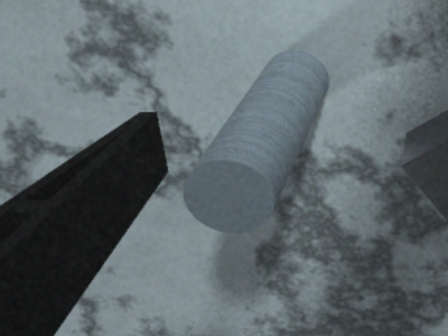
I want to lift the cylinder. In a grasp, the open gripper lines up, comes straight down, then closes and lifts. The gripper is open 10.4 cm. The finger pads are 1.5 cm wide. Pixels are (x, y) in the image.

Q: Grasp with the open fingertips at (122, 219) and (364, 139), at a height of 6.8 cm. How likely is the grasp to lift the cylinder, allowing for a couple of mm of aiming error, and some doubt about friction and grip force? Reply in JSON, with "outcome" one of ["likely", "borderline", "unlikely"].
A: {"outcome": "likely"}
